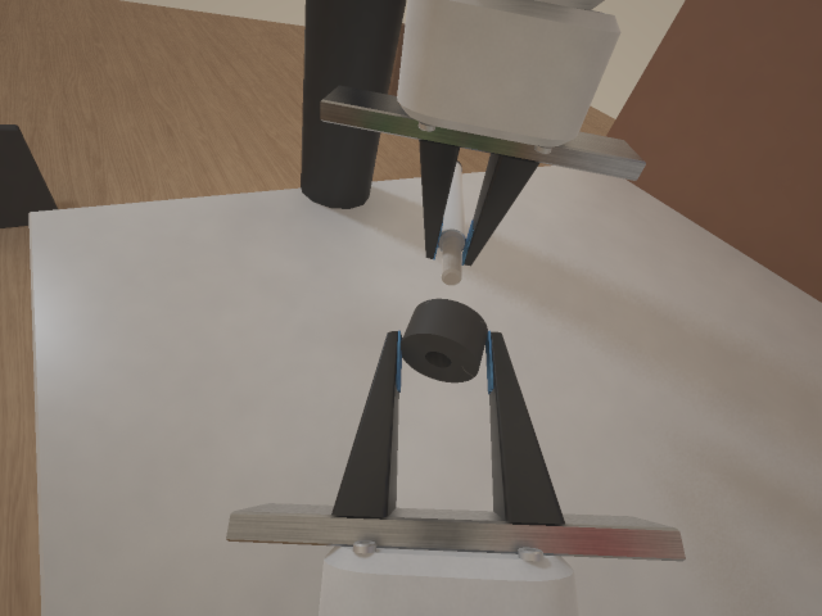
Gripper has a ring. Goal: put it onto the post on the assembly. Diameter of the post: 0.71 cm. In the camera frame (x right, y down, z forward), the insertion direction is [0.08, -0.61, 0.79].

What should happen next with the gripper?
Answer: Tilt the ring's back end 14° right and 11° toward the camera, pivoting on its leading end. Move the ring 0.5 mm right and 1.6 mm toward the camera. Then push it straight on.

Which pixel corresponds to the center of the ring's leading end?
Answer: (449,324)

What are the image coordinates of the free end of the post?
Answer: (451,278)

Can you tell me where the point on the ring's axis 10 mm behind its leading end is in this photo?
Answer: (440,351)

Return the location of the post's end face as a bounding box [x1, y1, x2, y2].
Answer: [444, 272, 459, 284]

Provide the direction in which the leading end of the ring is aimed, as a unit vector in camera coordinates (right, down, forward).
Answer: [0.31, -0.73, 0.61]

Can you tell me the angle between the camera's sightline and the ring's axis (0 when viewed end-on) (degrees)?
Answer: 53°

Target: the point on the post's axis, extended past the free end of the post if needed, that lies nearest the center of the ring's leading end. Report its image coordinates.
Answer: (451,320)
